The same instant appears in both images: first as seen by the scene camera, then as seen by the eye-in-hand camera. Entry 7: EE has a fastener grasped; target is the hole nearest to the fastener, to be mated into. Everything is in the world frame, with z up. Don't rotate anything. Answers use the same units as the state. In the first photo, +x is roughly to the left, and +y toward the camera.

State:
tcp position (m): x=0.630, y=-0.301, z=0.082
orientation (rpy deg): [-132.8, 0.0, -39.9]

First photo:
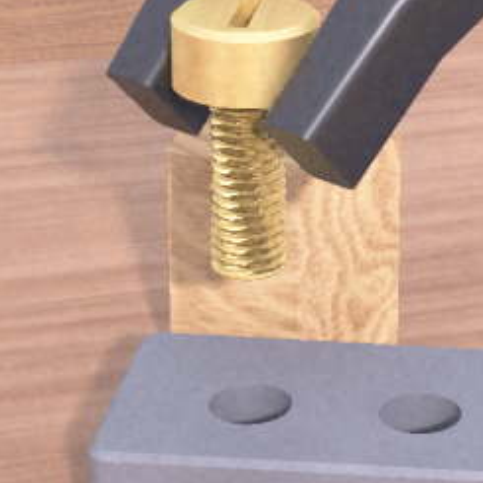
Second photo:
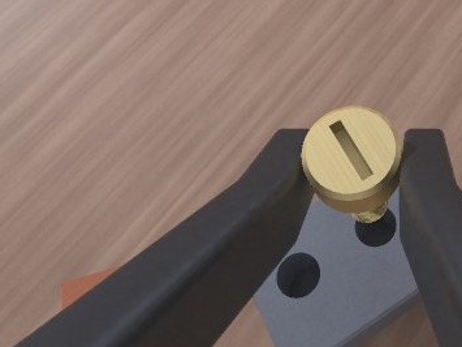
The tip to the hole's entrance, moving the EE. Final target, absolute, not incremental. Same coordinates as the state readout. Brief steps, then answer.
Now at x=0.630, y=-0.301, z=0.082
Move by x=0.000, y=0.000, z=-0.021
x: 0.630 + 0.000 = 0.630
y: -0.301 + 0.000 = -0.301
z: 0.082 - 0.021 = 0.061
Answer: x=0.630, y=-0.301, z=0.061
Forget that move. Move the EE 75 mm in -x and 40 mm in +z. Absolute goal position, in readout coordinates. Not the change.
x=0.555, y=-0.301, z=0.122
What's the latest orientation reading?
[-132.8, 0.0, -39.9]
